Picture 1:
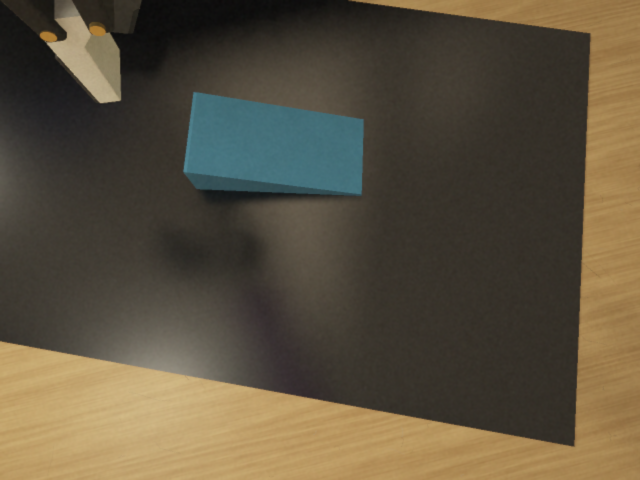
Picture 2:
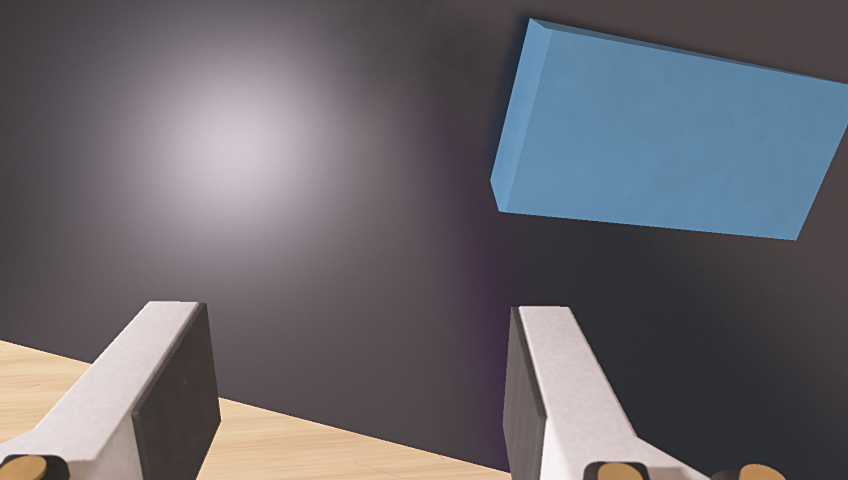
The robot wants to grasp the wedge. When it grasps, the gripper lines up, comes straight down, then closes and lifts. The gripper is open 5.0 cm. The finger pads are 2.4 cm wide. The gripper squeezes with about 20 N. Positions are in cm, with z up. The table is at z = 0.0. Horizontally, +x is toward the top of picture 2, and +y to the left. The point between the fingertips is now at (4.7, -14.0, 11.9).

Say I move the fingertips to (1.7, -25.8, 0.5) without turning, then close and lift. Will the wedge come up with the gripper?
No

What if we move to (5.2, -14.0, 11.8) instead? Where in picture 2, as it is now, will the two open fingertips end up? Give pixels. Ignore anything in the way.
(212, 334) and (507, 338)

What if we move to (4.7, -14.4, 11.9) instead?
(237, 362) and (529, 366)

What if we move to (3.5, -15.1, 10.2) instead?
(296, 366) and (544, 369)

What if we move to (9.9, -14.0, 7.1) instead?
(249, 18) and (493, 22)

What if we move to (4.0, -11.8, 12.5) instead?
(74, 418) and (374, 422)

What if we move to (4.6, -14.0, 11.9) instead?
(215, 369) and (506, 373)
